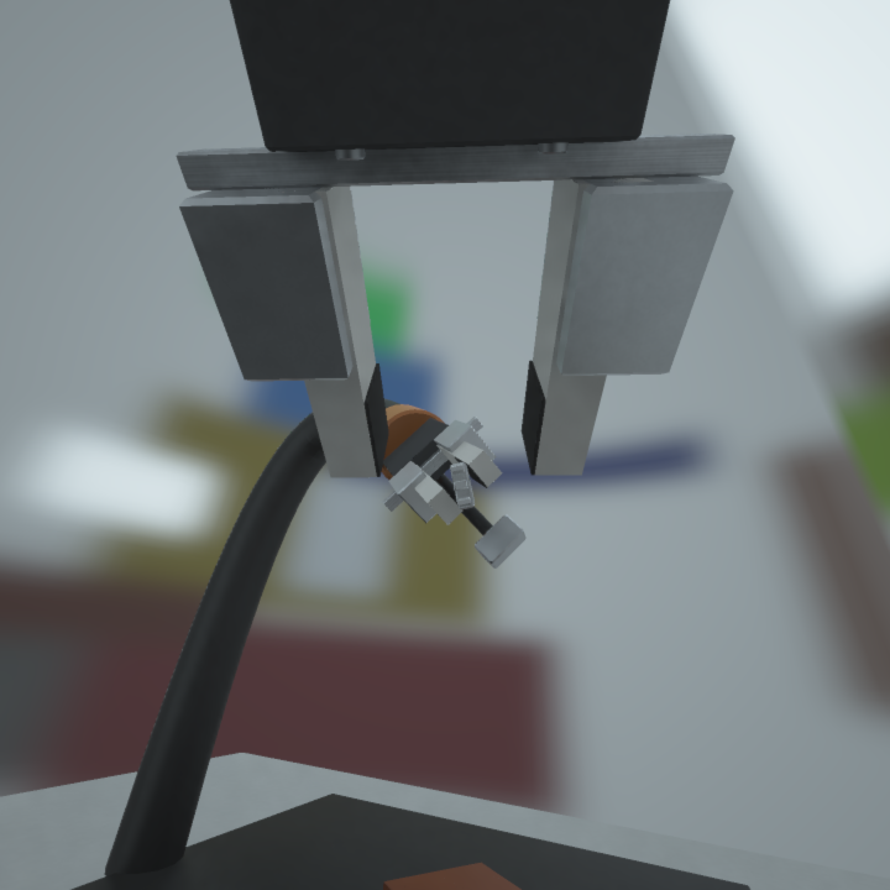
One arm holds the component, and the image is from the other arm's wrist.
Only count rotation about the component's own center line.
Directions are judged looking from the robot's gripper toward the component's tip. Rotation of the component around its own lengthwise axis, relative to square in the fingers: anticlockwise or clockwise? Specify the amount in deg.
Anticlockwise, 32°
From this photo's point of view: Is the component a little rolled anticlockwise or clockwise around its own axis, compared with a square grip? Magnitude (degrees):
Clockwise, 32°
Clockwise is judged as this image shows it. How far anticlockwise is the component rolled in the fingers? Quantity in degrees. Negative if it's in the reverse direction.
-32
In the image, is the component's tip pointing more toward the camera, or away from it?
Toward
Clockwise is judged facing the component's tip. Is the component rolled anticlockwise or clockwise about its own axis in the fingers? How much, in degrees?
Clockwise, 32°
